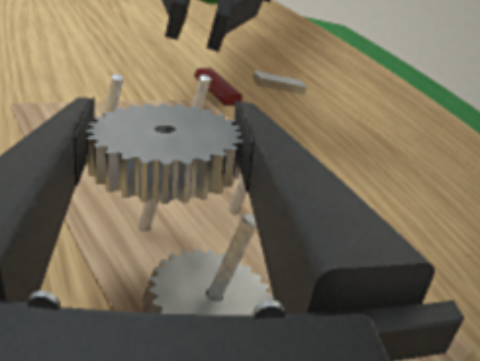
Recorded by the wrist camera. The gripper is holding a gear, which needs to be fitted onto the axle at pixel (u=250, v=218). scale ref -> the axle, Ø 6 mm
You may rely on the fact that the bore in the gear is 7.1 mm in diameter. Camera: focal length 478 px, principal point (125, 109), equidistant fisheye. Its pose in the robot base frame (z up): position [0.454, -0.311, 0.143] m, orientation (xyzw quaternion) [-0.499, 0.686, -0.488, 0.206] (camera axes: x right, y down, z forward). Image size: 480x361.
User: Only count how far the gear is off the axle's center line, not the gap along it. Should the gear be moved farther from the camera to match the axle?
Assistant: No
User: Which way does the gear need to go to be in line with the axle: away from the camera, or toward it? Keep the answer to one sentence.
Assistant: It needs to go toward the camera.
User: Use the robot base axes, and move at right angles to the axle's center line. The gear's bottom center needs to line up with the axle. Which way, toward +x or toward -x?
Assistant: -x
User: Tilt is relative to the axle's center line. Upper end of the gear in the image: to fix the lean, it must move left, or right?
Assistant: right
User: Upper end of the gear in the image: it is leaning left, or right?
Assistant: left
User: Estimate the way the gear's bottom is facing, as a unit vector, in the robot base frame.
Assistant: [-0.20, -0.13, -0.97]
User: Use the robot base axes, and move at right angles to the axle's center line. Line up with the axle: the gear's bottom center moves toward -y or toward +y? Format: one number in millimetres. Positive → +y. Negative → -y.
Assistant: -22.2
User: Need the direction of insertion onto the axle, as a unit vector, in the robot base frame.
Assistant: [0.00, 0.00, -1.00]
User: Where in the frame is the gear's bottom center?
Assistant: (163, 164)
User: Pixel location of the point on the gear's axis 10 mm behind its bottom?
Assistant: (164, 136)
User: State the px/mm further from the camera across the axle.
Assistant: 1.7
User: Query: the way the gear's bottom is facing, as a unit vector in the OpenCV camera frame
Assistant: [0.00, 0.94, 0.34]
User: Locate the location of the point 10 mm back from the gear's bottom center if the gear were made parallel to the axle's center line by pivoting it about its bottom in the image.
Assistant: (171, 139)
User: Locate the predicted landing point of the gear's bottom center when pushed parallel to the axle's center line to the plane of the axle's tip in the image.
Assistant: (158, 181)
